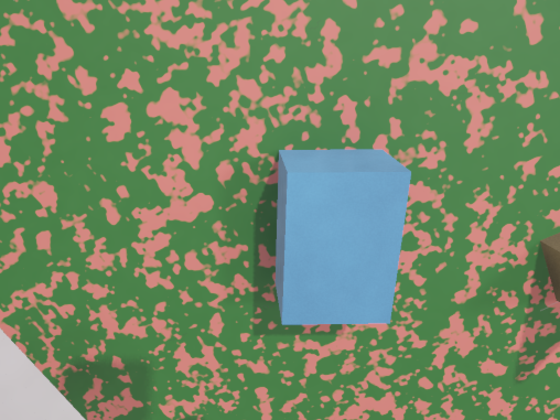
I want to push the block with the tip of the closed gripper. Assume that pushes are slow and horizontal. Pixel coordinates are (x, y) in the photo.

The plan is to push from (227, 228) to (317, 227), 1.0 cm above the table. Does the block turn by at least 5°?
No.
